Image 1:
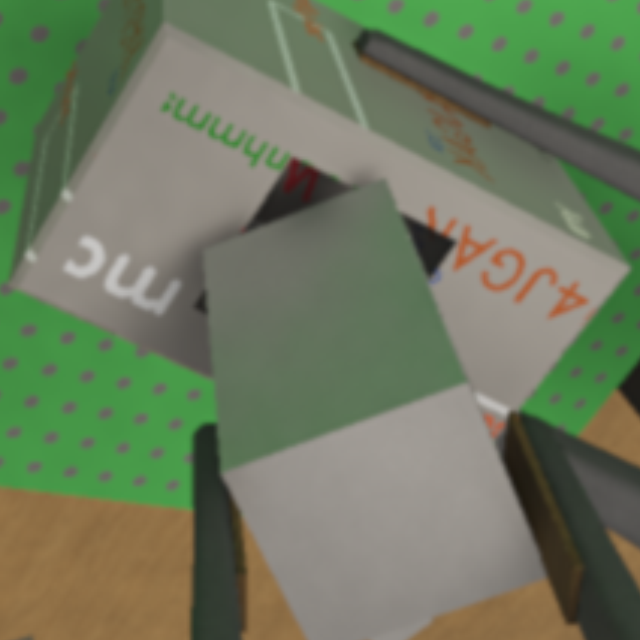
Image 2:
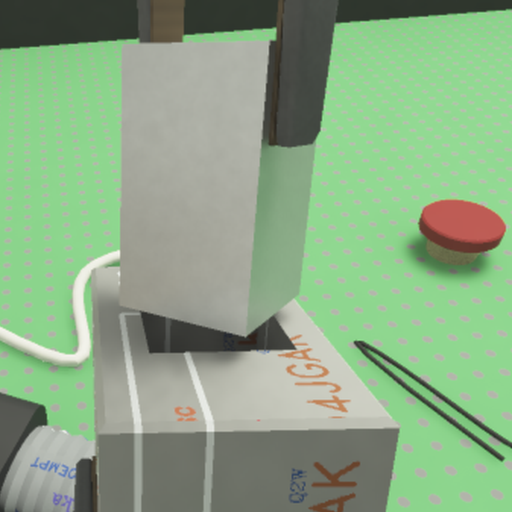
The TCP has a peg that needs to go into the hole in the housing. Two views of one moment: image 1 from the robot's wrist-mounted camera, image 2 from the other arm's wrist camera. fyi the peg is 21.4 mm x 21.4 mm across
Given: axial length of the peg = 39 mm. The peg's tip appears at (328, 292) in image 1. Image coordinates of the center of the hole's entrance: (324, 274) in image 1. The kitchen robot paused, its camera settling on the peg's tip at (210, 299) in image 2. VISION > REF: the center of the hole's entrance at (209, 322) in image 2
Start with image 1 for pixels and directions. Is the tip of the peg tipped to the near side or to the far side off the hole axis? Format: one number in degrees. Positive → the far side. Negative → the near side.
1

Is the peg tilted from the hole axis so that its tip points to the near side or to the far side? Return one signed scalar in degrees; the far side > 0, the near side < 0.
1

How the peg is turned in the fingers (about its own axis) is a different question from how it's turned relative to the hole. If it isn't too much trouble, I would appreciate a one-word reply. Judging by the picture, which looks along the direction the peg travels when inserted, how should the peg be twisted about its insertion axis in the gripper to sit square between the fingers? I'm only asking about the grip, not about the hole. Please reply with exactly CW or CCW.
CW

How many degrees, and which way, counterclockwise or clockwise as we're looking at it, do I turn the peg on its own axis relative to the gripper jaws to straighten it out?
23 degrees clockwise

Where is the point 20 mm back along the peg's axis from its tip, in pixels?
(355, 395)

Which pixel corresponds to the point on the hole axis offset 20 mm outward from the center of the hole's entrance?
(349, 375)

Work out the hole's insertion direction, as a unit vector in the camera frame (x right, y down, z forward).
[-0.01, -0.39, 0.92]

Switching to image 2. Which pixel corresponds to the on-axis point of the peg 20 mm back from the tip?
(218, 176)

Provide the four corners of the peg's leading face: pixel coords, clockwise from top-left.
(119, 305), (184, 271), (299, 294), (245, 336)

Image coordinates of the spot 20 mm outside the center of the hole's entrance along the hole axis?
(215, 203)

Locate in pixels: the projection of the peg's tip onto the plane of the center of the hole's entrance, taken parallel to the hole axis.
(209, 322)

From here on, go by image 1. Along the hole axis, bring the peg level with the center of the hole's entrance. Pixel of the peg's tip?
(324, 274)

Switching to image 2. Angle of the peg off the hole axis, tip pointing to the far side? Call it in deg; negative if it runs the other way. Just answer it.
-1

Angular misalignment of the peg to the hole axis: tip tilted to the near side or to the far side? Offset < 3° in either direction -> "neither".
neither

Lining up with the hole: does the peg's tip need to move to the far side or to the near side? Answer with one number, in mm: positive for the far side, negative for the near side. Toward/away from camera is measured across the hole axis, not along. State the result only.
0.0
